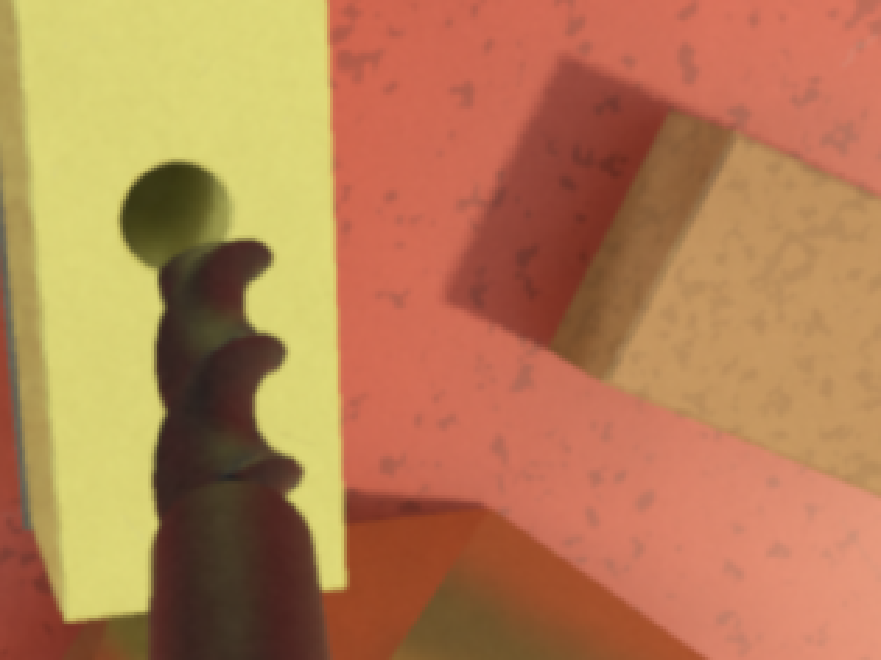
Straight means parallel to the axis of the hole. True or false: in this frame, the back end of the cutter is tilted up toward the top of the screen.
False
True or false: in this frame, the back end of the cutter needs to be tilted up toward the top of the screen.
True
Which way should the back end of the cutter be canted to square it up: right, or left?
It should be canted right.
